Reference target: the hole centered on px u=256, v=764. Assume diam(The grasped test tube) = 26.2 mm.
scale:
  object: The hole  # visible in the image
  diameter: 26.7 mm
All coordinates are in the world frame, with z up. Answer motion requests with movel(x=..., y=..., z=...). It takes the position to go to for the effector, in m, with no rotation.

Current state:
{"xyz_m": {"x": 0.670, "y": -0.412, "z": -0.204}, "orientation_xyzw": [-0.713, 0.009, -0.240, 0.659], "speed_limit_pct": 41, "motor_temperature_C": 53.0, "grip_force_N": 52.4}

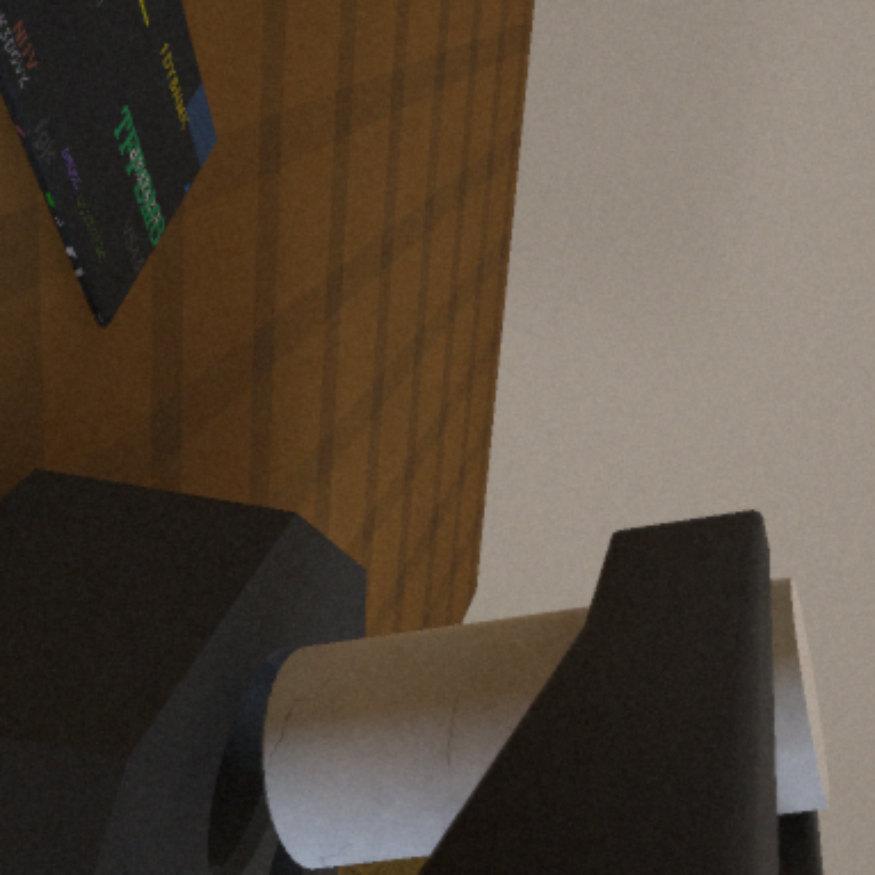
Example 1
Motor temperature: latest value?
53.0 C
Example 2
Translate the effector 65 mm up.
movel(x=0.670, y=-0.412, z=-0.139)
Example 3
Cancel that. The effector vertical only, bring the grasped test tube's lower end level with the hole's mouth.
movel(x=0.670, y=-0.412, z=-0.214)
